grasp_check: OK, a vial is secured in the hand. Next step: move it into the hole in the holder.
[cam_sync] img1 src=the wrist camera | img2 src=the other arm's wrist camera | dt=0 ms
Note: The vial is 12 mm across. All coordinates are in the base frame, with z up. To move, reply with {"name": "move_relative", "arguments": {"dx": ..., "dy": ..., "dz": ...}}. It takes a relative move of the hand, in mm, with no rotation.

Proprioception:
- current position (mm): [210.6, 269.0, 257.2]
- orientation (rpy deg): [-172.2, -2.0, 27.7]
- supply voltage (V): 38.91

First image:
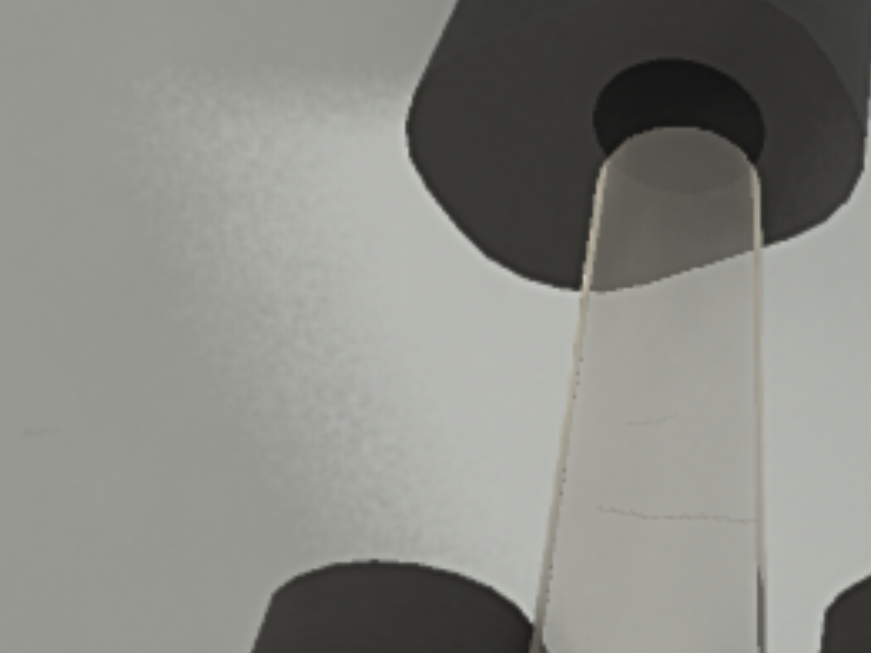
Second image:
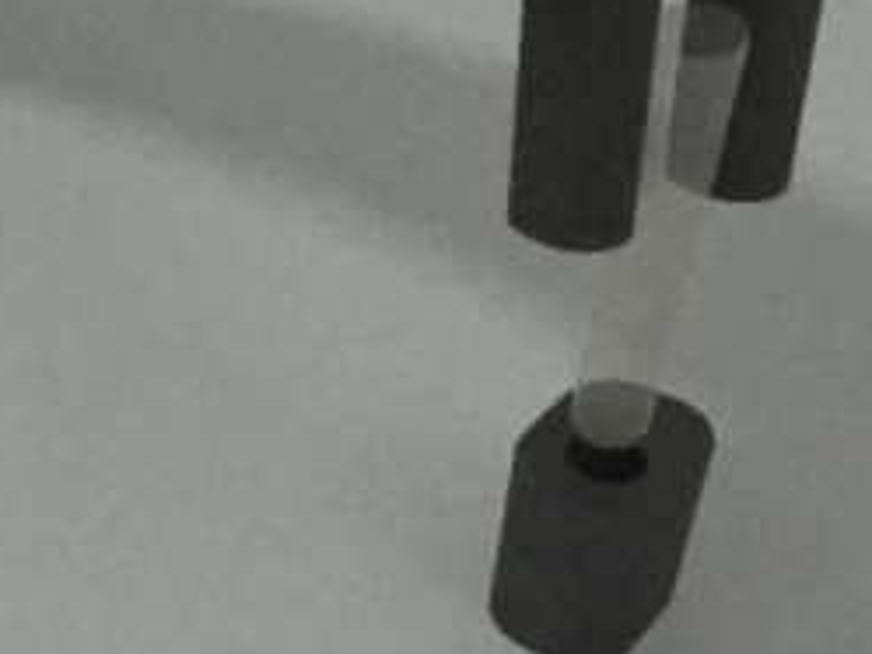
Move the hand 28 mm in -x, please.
{"name": "move_relative", "arguments": {"dx": -28.0, "dy": 0.0, "dz": 0.0}}

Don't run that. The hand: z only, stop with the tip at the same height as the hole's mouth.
{"name": "move_relative", "arguments": {"dx": 0.0, "dy": 0.0, "dz": -7.4}}
